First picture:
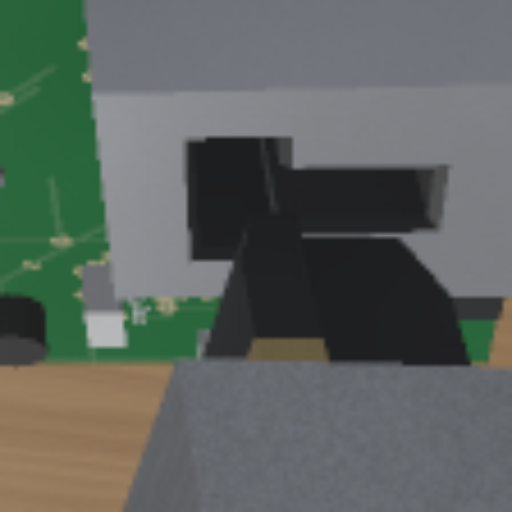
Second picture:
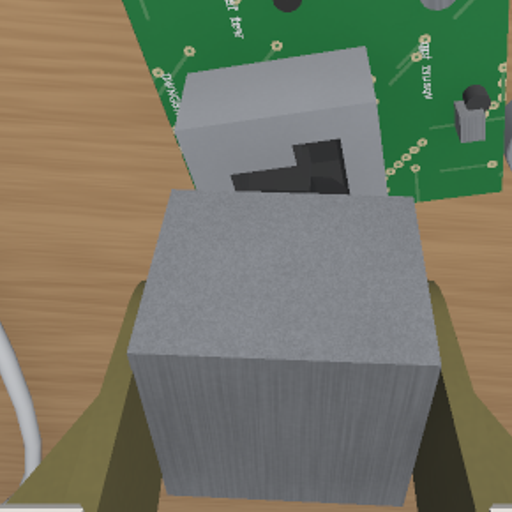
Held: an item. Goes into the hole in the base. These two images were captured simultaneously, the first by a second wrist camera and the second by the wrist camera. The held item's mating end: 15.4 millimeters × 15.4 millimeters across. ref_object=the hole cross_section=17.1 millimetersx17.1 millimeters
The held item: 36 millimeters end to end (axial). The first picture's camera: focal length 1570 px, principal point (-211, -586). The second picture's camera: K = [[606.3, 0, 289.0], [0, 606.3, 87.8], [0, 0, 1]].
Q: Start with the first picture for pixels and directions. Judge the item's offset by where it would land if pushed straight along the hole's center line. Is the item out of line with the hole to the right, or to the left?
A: left

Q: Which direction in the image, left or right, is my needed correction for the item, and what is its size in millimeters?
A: Right, 0.6 mm

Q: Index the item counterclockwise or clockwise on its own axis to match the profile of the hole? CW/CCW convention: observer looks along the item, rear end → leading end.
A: Counterclockwise

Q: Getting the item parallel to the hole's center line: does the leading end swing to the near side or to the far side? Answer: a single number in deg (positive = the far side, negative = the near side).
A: 0.9

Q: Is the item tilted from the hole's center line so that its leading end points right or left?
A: Left
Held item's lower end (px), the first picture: (315, 250)
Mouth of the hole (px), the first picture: (314, 201)
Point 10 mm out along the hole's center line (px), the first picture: (342, 344)
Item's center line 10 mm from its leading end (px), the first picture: (350, 401)
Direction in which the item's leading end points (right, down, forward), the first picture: [0.02, -0.61, 0.80]
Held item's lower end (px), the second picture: (295, 201)
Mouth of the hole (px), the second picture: (291, 188)
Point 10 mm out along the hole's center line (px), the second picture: (292, 236)
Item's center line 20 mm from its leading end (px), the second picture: (289, 312)
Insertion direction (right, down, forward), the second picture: [0.00, -0.59, 0.81]
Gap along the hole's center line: 3.4 mm
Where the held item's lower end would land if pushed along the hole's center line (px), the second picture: (294, 185)
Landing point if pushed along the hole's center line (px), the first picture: (306, 204)
